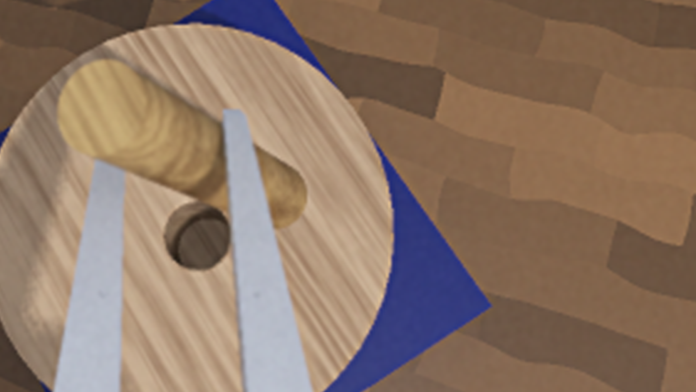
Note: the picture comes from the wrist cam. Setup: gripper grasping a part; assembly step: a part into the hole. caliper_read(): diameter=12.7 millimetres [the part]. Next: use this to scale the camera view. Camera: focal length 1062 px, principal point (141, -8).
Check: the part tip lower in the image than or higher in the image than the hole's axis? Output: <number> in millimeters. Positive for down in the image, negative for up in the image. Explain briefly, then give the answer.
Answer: Leading end at (275, 195), hole at (197, 234)
Gap along the axis ≈ 16.4 mm
Pushed straight in, it lands at (277, 208)
Its miss has a component of 24.6 px up in the image
Scale that way ≈ 4.94 px/mm
Offset = 24.6 / 4.94 = 5.0 mm
Final answer: -5.0
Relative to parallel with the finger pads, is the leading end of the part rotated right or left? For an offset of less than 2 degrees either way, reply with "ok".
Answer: Right
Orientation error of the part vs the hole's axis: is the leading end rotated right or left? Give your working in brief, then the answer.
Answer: Leading end at (275, 195)
50 mm back along its center line: (177, 146)
If it were straight, that would be at (263, 139)
The difference has a component of 87.2 px left
At about 6.72 px/mm, that's 87.2 / 6.72 = 13.0 mm
Its rear end leans asin(13.0 / 50) = 15° that way, so its leading end points right
Final answer: Right
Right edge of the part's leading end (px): (307, 193)
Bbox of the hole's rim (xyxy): [163, 201, 230, 269]
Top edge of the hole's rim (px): (196, 201)
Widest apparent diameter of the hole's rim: 69 px
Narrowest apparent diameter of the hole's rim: 67 px
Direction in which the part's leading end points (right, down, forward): [0.40, 0.31, 0.86]
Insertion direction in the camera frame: [0.15, 0.34, 0.93]
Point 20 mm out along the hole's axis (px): (186, 221)
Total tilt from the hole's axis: 15 degrees
